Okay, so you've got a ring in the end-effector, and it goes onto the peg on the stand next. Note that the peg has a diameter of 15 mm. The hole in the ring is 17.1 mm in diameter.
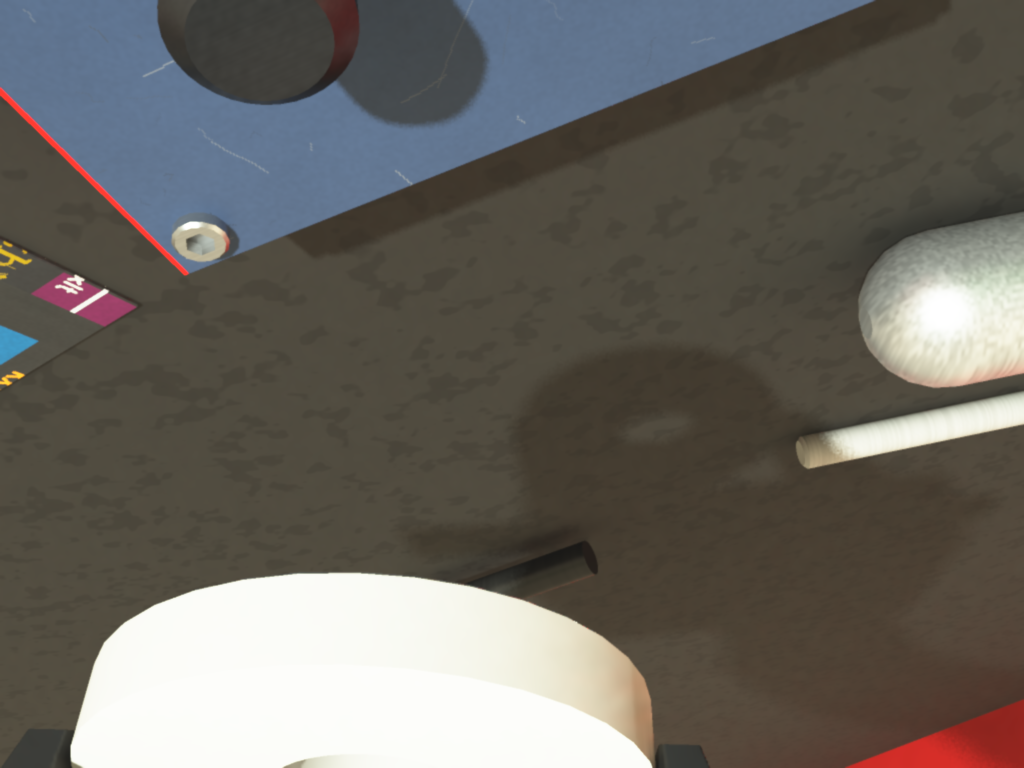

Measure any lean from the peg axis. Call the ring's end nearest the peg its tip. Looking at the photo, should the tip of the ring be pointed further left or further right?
It should be pointed further left.
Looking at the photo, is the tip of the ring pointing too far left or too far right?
It's pointing too far right.
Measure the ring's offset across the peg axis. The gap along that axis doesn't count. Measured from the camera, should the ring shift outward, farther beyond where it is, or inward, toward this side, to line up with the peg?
Inward
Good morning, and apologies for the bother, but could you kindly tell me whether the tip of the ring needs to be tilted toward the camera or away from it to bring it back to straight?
Toward
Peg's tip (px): (260, 42)
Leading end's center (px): (377, 708)
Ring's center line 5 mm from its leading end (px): (371, 763)
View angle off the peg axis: 36°
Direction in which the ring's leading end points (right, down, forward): [0.01, -0.76, 0.65]
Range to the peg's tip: 8.6 cm
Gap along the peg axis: 35.6 mm
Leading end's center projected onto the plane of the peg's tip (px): (355, 391)
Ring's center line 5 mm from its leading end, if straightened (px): (381, 764)
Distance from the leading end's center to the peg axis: 45.5 mm
